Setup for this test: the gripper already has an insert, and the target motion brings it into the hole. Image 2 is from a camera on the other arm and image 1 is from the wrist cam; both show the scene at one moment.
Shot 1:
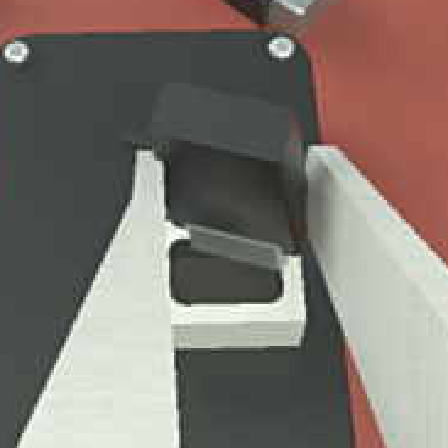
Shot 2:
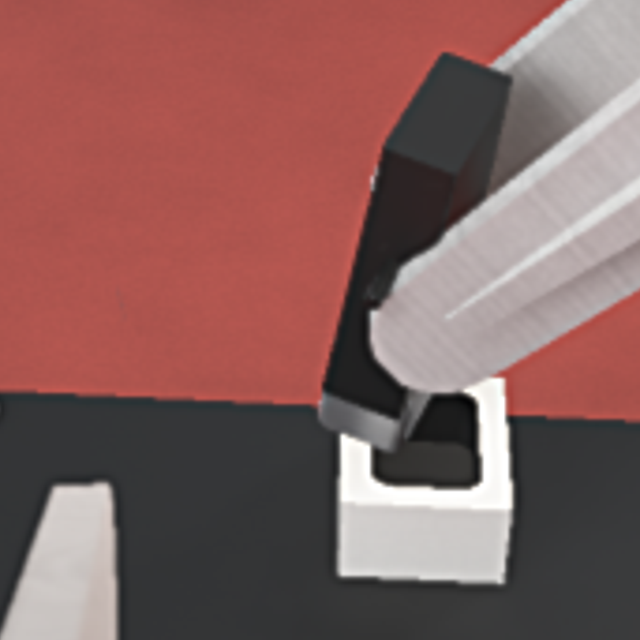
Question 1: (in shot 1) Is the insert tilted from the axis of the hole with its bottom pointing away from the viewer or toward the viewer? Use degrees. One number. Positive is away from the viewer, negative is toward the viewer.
+7
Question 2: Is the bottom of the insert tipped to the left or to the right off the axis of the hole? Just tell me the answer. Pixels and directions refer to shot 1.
right
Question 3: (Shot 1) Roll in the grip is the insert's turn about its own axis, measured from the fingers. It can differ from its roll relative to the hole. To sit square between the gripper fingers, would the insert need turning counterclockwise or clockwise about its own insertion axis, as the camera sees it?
Counterclockwise
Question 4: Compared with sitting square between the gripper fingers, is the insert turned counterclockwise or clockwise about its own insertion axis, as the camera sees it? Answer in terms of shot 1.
Clockwise
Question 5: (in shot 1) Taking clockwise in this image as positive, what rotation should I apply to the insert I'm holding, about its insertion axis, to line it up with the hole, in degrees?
-20°
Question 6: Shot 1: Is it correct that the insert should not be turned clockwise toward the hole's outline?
Yes
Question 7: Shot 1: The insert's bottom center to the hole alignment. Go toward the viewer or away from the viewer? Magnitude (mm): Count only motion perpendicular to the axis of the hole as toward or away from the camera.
5 mm toward
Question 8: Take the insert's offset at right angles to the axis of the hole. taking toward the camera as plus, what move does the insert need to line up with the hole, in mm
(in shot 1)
+5 mm
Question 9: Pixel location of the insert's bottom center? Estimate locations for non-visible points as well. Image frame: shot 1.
(245, 233)
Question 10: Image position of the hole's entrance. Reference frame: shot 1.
(225, 270)
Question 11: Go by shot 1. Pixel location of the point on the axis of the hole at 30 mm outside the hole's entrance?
(235, 170)
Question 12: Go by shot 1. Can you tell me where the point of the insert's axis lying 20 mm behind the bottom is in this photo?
(234, 181)
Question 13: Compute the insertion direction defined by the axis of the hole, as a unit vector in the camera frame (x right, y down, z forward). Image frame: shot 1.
[-0.01, 0.52, 0.85]
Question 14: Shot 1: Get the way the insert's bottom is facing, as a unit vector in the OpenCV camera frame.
[0.13, 0.42, 0.90]
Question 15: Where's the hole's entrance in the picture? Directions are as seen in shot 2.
(425, 437)
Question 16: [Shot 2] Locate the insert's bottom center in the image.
(380, 397)
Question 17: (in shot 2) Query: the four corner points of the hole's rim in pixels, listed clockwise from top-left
(370, 386), (478, 391), (483, 491), (370, 486)
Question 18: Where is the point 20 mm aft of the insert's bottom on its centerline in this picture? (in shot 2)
(414, 258)
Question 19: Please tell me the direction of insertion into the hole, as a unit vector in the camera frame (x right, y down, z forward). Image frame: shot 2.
[-0.04, 0.78, 0.62]
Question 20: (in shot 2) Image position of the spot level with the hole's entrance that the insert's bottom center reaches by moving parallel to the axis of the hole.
(379, 417)
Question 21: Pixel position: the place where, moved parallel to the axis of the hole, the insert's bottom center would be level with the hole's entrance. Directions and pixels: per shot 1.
(244, 241)
